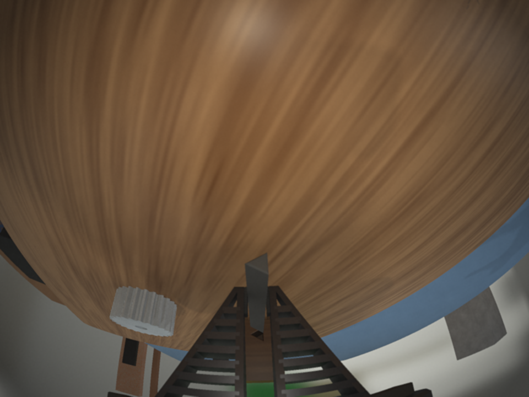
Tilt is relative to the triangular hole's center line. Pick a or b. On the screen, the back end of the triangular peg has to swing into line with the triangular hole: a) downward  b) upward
a
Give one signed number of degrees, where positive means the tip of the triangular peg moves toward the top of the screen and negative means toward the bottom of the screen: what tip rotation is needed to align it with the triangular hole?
2
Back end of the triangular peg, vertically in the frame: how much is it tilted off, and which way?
2°, up
